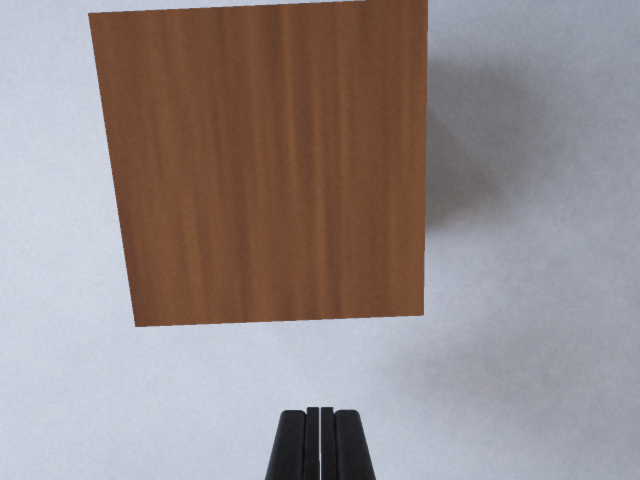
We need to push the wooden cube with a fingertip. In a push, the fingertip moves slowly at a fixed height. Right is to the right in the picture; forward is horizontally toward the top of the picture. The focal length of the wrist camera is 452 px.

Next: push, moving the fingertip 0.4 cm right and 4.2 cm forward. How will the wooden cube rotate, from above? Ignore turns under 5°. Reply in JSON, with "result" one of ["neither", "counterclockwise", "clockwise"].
{"result": "counterclockwise"}

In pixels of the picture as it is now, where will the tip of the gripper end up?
[343, 234]

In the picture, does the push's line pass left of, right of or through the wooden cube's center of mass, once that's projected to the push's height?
Right of it

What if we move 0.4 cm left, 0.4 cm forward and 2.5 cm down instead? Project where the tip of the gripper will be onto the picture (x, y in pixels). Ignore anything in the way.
[304, 361]
